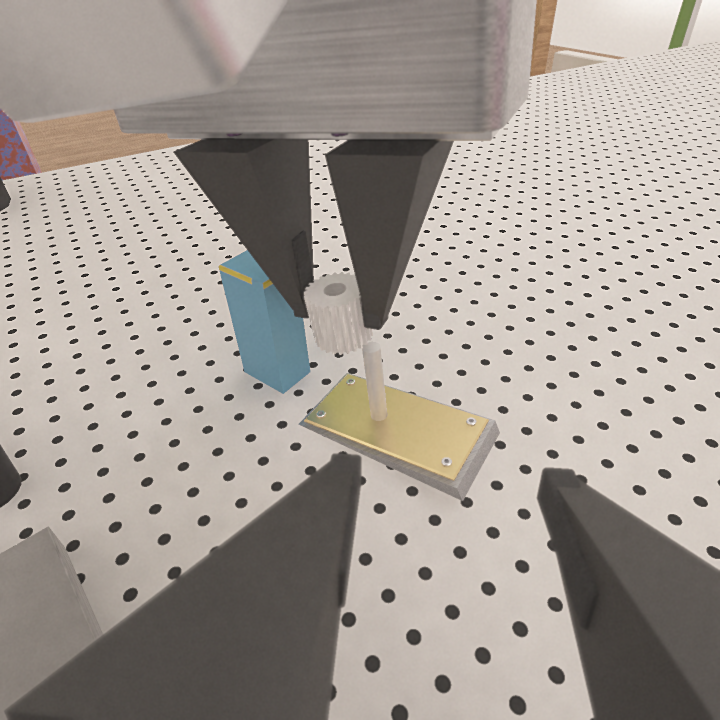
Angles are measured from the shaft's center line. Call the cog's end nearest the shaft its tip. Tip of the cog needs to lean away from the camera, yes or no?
No

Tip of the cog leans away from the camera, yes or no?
Yes

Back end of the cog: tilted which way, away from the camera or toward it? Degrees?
Toward the camera, 4°

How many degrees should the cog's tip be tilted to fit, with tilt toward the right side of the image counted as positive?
-2°

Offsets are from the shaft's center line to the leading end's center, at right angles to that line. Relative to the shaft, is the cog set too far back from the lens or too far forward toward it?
Too far back from the lens, 7.6 mm.

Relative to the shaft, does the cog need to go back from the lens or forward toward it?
Forward toward the lens, 7.6 mm.

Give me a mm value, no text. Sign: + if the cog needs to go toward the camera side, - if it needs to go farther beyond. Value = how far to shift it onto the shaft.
7.6

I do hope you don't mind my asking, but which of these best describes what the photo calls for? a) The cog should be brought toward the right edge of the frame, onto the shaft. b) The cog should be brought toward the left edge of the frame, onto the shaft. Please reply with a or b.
a

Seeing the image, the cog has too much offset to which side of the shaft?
The left
